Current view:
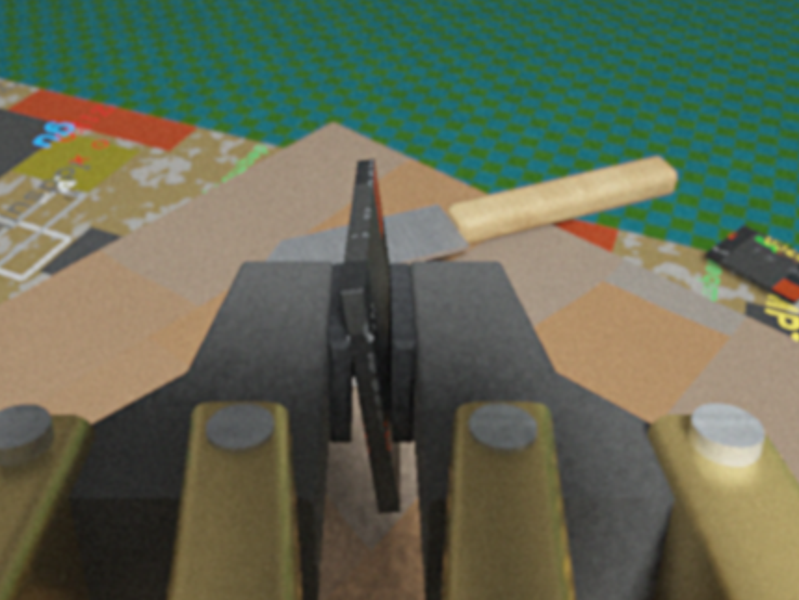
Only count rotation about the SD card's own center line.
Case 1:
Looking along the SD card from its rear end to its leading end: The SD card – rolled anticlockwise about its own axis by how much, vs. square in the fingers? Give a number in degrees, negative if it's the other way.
8
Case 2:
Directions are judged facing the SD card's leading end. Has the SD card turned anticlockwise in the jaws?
No
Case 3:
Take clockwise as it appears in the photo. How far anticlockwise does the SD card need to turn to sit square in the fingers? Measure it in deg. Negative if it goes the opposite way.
-8
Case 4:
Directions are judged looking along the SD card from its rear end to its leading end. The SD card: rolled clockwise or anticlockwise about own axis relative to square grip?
Anticlockwise
